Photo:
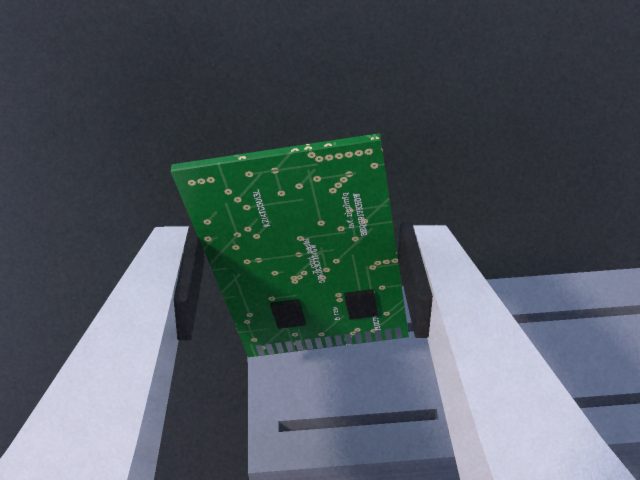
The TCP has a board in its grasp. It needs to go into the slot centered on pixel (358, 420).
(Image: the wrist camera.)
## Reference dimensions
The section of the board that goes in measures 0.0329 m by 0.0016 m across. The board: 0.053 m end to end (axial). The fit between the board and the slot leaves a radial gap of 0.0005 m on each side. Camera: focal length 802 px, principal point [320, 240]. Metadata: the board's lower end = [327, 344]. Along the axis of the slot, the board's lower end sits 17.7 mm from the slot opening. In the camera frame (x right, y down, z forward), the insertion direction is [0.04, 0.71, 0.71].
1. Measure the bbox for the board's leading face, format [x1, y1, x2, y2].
[248, 331, 409, 357]
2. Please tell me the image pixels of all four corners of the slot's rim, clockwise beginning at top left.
[278, 421], [436, 408], [438, 419], [278, 432]
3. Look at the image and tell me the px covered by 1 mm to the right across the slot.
4.7
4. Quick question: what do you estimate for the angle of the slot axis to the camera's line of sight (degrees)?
32.3°
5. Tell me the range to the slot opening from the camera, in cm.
17.5 cm
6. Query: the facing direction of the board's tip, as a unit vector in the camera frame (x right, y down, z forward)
[0.16, 0.65, 0.74]
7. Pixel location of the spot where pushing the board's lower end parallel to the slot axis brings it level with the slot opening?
[330, 394]
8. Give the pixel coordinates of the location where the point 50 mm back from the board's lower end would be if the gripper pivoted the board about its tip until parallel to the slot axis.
[317, 151]
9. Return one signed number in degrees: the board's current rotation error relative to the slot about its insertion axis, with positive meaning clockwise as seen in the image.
1.9
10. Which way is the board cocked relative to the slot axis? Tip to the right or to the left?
right
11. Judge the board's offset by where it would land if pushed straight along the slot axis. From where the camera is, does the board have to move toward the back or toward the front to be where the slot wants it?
front
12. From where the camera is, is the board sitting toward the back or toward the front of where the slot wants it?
back
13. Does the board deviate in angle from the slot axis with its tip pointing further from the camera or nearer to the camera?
further
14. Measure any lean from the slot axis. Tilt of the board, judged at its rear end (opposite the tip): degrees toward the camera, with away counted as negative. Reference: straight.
3.6°
